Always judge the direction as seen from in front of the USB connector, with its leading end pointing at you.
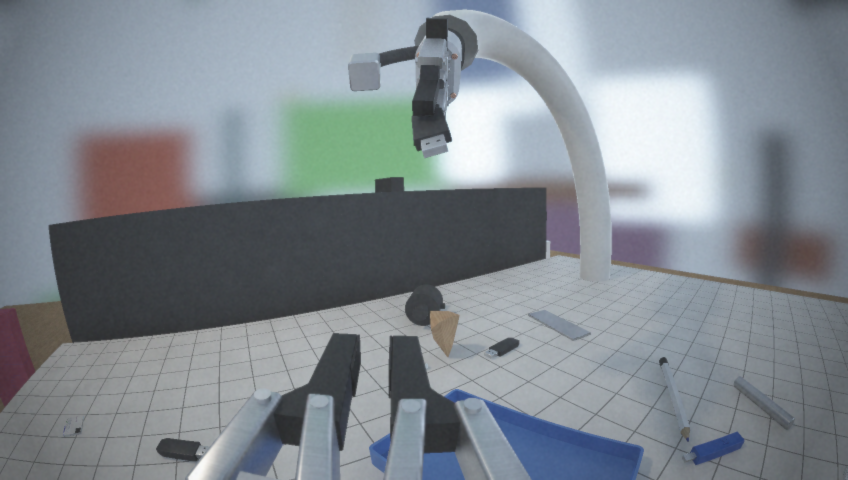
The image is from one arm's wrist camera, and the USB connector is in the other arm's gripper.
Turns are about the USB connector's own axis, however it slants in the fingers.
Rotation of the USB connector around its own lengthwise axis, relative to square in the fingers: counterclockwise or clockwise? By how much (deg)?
15 deg counterclockwise
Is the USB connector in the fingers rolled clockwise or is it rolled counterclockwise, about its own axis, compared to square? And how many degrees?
15 deg counterclockwise
